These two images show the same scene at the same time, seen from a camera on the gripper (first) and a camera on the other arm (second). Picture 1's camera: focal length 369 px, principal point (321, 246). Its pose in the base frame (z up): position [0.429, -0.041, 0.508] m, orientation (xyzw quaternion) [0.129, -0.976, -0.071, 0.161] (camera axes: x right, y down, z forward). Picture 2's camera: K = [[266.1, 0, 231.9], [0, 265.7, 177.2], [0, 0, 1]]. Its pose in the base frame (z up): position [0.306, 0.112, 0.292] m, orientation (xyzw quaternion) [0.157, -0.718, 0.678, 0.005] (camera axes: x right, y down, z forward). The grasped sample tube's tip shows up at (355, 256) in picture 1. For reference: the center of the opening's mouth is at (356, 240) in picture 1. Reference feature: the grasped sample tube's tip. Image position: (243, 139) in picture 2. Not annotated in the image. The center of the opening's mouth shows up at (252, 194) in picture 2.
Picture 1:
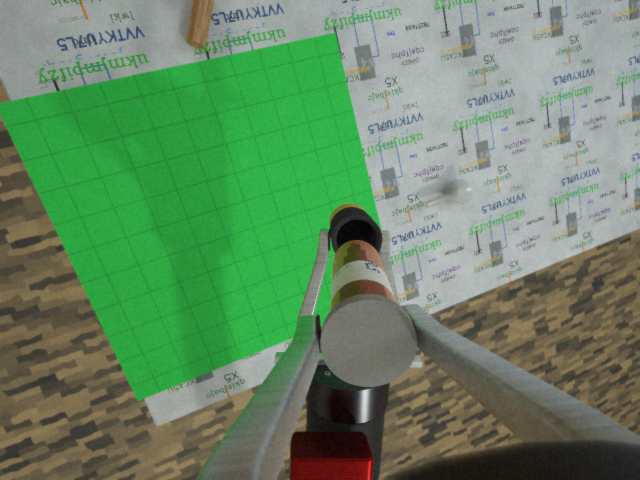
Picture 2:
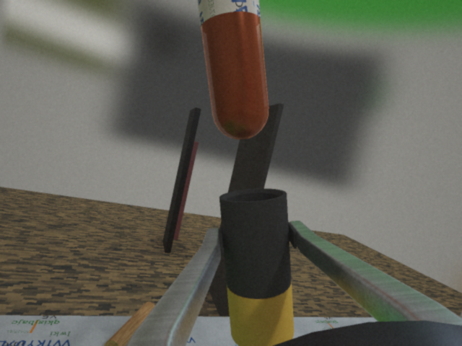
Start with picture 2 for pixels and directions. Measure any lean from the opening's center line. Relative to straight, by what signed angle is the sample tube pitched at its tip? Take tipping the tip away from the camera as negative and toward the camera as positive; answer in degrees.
-2.8°

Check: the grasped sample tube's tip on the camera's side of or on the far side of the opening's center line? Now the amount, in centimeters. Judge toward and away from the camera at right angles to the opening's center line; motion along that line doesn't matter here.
0.5 cm to the camera's side

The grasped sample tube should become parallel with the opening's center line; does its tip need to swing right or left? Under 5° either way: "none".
none
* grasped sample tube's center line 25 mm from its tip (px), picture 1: (357, 269)
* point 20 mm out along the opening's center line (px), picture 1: (359, 246)
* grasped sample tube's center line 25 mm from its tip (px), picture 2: (237, 86)
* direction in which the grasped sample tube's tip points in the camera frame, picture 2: [0.12, 0.98, 0.17]
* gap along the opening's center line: 2.9 cm
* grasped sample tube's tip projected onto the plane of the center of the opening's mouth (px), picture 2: (247, 196)
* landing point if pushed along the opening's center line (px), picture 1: (352, 246)

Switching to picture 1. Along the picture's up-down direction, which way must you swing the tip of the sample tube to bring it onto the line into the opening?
Downward

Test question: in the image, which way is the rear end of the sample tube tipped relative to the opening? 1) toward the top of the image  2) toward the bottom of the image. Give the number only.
2
